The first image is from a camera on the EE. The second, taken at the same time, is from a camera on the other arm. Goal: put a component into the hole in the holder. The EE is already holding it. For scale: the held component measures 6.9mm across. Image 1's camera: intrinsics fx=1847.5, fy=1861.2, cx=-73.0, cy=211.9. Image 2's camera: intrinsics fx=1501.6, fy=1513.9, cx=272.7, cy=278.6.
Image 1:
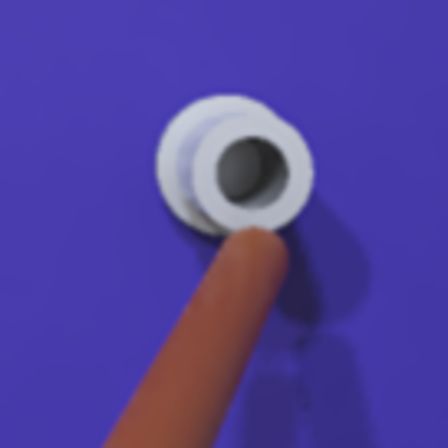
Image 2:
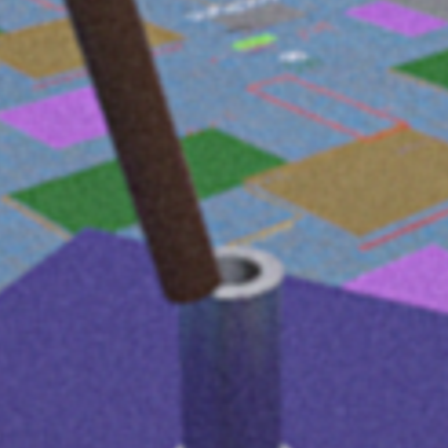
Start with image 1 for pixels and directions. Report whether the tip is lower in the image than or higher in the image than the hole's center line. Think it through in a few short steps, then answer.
Tip at x=254, y=259, hole at x=252, y=173
Gap along the axis ≈ 2.2 mm
Pushed straight in, it lands at x=251, y=258
Its miss has a component of 85.1 px toward the bottom of the picture
Scale that way ≈ 9.78 px/mm
Offset = 85.1 / 9.78 = 8.7 mm
Final answer: Lower

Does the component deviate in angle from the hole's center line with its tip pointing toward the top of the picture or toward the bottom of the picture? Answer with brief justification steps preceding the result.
Tip at x=254, y=259
50 mm back along its center line: x=182, y=402
If it were straight, that would be at x=326, y=312
The difference has a component of 93.6 px toward the bottom of the picture
At about 13.25 px/mm, that's 93.6 / 13.25 = 7.1 mm
Its tail end leans asin(7.1 / 50) = 8° that way, so its tip points toward the top of the picture
Final answer: Up
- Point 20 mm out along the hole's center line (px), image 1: x=275, y=180
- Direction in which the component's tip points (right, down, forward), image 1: [0.28, -0.19, 0.94]
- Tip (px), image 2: x=193, y=287
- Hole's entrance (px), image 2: x=229, y=270
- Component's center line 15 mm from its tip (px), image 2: x=153, y=166
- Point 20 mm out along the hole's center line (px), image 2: x=227, y=106
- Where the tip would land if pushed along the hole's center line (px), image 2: x=193, y=304

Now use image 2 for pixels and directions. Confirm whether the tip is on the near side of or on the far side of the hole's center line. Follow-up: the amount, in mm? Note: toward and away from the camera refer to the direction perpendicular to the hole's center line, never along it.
7.7 mm to the near side

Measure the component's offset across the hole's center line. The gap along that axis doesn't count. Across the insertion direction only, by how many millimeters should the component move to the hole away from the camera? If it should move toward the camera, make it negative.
+7.7 mm
